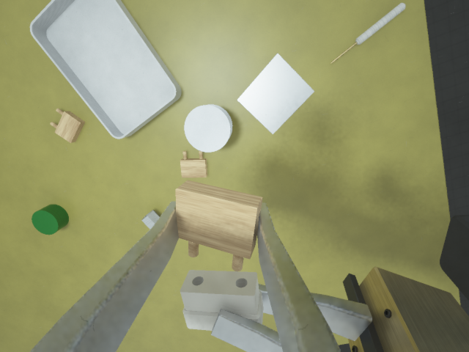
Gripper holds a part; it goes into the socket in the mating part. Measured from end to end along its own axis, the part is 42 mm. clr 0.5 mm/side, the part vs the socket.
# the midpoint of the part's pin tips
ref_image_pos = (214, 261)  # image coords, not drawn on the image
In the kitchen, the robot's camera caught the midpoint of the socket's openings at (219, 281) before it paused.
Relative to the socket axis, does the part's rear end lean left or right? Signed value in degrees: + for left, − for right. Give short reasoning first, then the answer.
Leading end at (214, 261)
30 mm back along its center line: (217, 213)
If it were straight, that would be at (205, 212)
The difference has a component of 12.0 px right
At about 2.07 px/mm, that's 12.0 / 2.07 = 5.8 mm
Its rear end leans asin(5.8 / 30) = 11° that way, so its leading end points left
Final answer: -11
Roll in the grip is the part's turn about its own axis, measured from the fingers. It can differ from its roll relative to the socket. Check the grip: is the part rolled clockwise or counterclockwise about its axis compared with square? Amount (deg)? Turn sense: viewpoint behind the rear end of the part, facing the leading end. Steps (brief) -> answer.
Across its leading end, its midline runs from (189, 253) to (241, 269)
Square in the fingers, that would run from (186, 258) to (243, 264)
So it's rolled about 16° clockwise
Final answer: Clockwise, 16°
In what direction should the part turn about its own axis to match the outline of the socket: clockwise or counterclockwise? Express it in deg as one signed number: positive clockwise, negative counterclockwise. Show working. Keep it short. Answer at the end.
Across its leading end, its midline runs from (189, 253) to (241, 269)
Matched to the socket, that would run from (187, 256) to (242, 266)
So it's rolled about 9° clockwise
Final answer: -9
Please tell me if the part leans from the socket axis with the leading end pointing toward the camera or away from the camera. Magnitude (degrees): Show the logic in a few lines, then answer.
If it were straight, the part would be seen about 50° from end-on
It's seen about 46° from end-on
Its rear end leans 50 - 46 = 4° toward the camera, so its leading end points away from the camera
Final answer: Away, 4°
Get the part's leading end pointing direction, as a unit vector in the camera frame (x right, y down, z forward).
[-0.08, 0.91, 0.41]
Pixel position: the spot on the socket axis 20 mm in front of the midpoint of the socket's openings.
(213, 253)
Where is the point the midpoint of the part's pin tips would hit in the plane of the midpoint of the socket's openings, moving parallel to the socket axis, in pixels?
(218, 282)
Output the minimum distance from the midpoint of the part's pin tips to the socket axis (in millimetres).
0.4 mm
